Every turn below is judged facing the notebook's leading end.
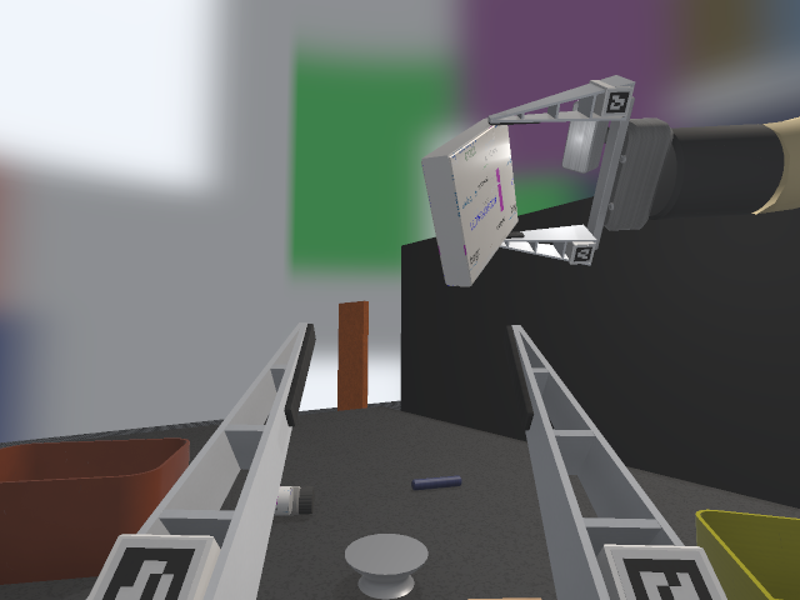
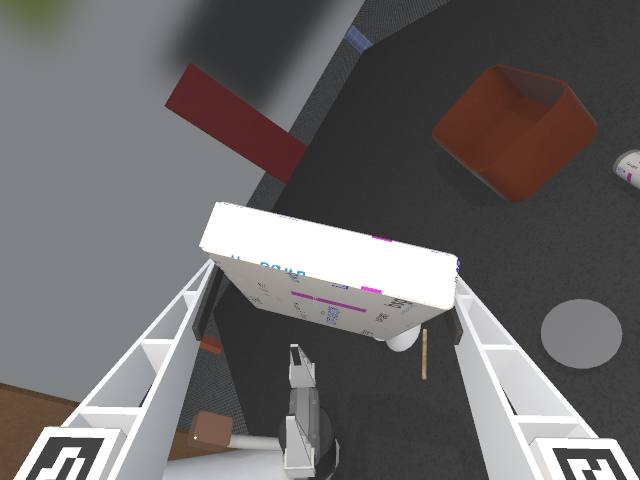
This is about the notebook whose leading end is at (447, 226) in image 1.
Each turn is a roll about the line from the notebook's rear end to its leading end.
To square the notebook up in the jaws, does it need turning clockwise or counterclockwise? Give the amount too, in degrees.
Clockwise, 13.0°
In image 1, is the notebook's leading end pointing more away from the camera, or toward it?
Toward
